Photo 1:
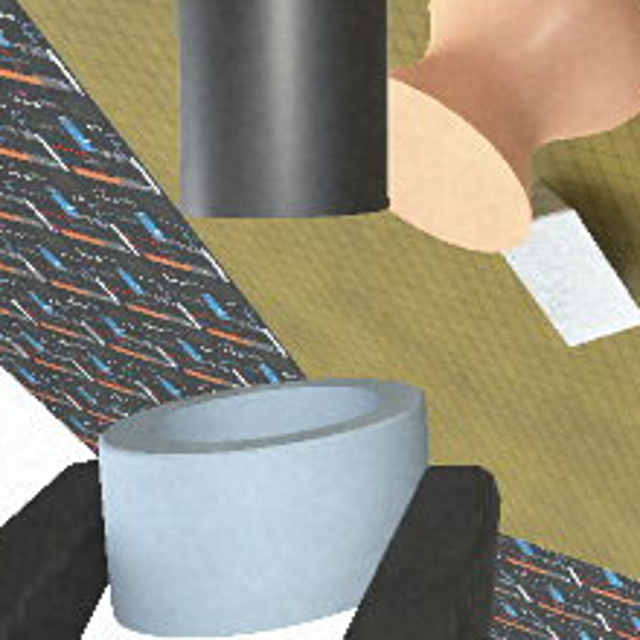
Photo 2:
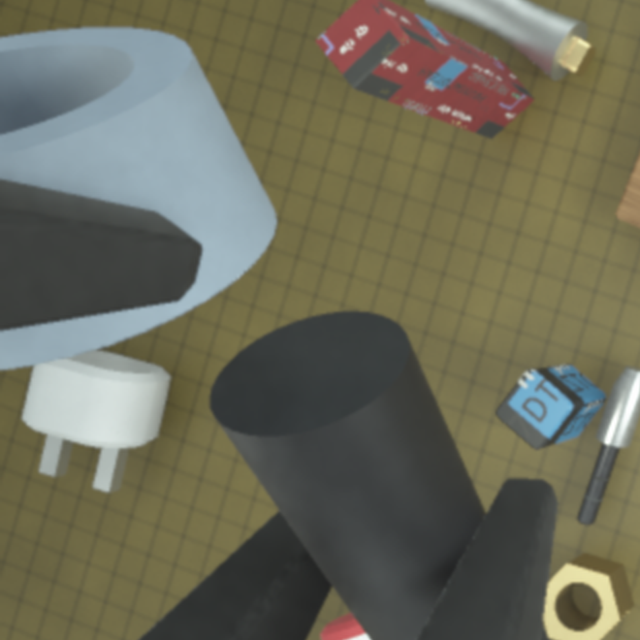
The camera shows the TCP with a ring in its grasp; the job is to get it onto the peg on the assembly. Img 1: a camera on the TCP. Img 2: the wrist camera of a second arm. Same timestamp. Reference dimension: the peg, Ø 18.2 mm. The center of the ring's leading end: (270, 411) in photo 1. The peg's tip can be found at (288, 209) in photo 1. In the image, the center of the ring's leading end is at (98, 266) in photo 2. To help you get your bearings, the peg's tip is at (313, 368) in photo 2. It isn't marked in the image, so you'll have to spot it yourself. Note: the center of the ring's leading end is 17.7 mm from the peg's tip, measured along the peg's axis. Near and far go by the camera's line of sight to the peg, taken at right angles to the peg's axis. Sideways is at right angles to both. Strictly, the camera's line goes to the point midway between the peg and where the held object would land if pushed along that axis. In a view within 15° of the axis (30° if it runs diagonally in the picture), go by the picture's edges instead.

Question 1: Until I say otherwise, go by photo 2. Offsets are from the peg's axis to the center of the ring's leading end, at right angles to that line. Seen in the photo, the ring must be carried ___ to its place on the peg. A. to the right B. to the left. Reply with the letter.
A

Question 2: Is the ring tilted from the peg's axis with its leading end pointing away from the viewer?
No

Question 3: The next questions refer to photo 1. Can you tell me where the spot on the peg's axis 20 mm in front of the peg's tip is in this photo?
(292, 409)

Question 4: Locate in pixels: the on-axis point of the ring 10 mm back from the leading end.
(278, 518)

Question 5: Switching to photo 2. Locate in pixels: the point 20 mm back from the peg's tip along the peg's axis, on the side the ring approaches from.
(221, 205)

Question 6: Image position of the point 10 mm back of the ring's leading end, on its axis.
(24, 160)

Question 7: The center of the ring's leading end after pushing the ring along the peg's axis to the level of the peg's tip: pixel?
(201, 411)

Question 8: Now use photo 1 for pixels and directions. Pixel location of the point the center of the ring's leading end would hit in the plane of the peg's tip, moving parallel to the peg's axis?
(266, 219)

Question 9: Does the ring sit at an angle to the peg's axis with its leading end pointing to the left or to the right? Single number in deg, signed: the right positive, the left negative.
-3

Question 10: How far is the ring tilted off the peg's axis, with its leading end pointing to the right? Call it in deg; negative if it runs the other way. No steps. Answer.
-3

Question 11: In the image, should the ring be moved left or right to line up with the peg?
Right
